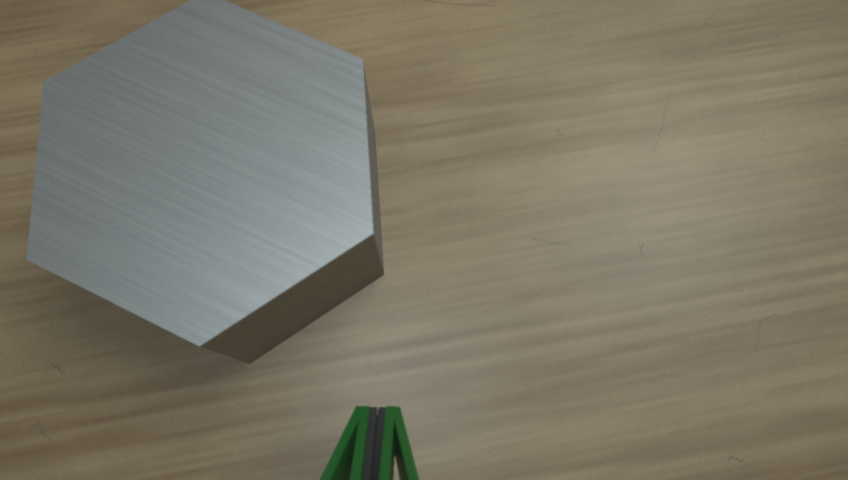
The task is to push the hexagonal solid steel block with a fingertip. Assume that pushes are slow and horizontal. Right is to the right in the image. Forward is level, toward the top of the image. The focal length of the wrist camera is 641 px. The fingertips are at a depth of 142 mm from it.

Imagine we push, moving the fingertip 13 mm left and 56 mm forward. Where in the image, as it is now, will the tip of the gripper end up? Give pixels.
[329, 185]

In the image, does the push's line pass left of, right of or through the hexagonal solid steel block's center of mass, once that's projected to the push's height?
Right of it

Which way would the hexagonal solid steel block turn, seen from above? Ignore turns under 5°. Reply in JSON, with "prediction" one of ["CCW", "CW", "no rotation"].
{"prediction": "CCW"}
